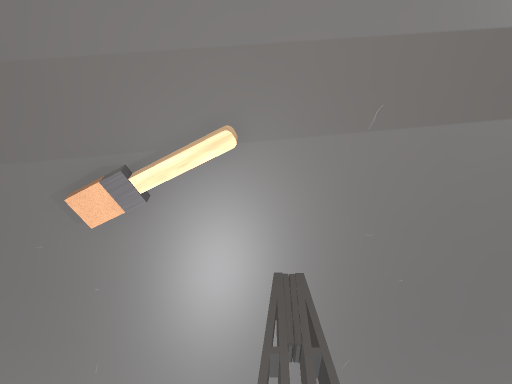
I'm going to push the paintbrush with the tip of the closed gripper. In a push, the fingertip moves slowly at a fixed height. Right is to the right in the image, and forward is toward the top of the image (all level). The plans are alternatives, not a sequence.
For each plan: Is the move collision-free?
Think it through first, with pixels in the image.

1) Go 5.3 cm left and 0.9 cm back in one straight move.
Path of the gripper's tip: (288, 282) to (141, 297)
Height above the table: 20.0 cm to 20.0 cm
Nothing is in the way.
Answer: Yes.

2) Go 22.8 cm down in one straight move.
Path of the gripper's tip: (288, 282) to (273, 97)
Height above the table: 20.0 cm to -2.8 cm
After 20.1 cm, a finger hits the table at (273, 101).
Answer: No.
